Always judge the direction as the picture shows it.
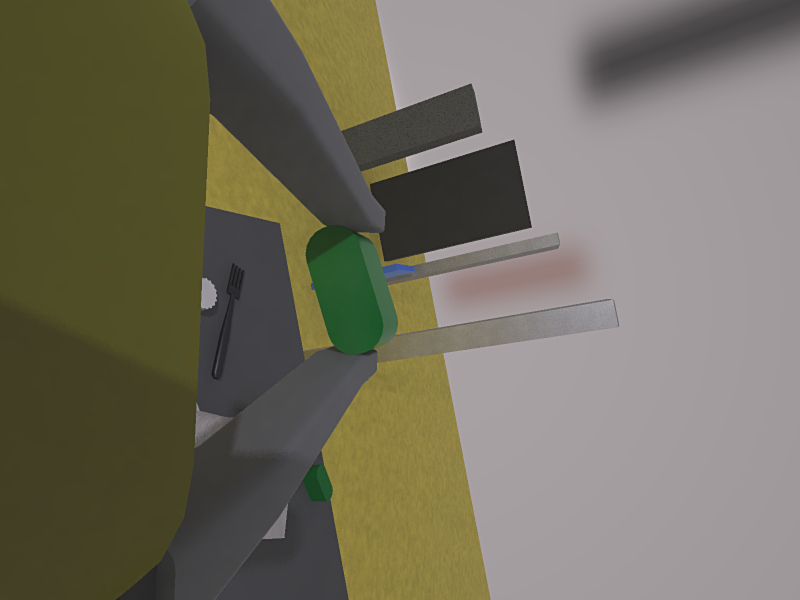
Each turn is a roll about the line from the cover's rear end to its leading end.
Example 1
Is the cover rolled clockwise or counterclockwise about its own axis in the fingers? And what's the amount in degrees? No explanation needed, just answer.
21 degrees counterclockwise
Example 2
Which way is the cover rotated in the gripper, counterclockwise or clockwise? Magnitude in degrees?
21 degrees counterclockwise
